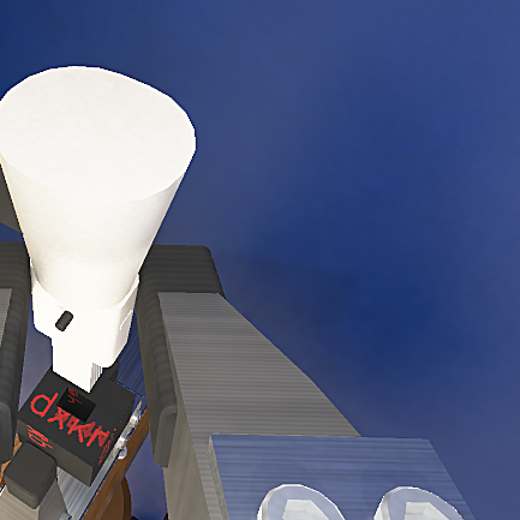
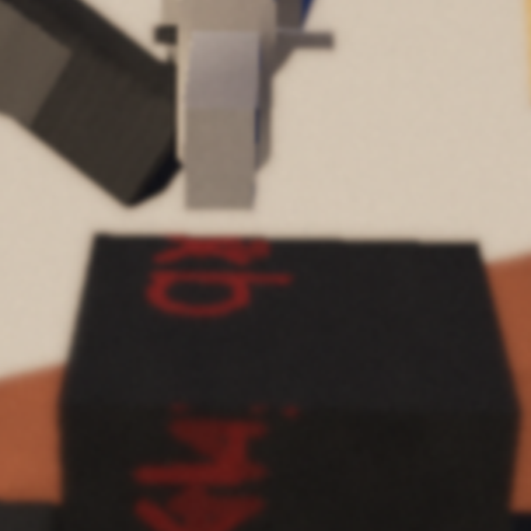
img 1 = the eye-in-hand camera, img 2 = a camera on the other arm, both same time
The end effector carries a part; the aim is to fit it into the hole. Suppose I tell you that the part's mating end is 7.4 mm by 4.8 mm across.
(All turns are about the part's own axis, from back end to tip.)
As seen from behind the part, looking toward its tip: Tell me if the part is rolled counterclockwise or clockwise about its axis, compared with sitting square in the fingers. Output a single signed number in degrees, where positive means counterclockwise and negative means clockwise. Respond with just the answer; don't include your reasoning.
-31
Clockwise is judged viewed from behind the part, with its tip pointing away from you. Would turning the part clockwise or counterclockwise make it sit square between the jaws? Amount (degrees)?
counterclockwise, 31°
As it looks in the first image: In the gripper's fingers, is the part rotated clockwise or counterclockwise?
clockwise
